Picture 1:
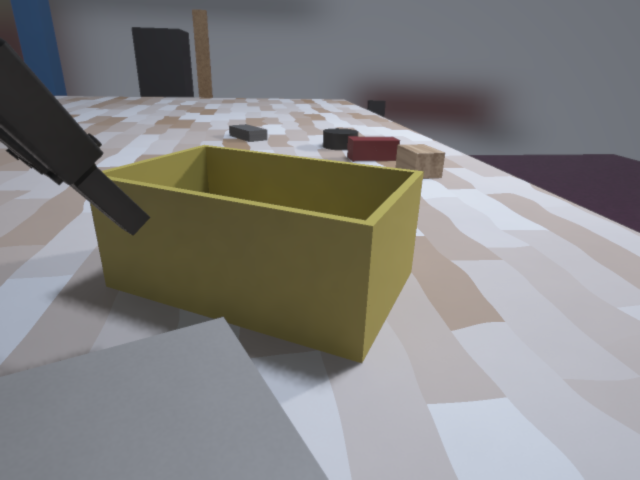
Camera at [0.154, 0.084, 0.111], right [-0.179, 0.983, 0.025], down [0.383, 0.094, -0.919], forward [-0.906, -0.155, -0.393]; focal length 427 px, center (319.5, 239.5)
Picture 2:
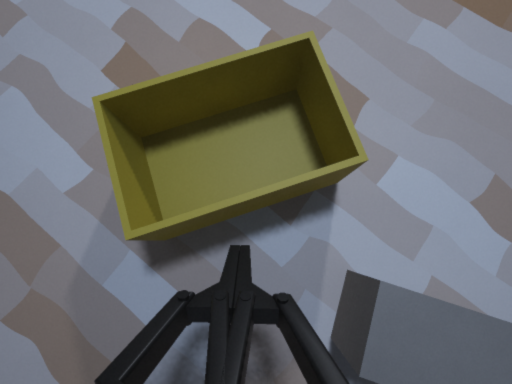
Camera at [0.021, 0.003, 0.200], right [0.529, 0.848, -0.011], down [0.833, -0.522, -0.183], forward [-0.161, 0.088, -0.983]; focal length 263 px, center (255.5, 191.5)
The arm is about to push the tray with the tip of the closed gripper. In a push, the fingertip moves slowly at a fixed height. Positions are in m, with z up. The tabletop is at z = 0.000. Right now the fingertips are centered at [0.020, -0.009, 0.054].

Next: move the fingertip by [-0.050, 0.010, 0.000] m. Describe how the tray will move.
It slides, and turns clockwise by about 15° (seen from above).
